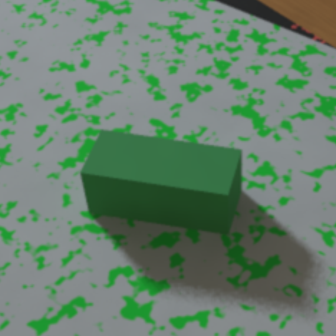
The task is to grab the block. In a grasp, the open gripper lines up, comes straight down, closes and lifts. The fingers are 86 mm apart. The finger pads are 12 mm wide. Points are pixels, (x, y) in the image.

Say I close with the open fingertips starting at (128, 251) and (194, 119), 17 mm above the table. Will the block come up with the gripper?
Yes.
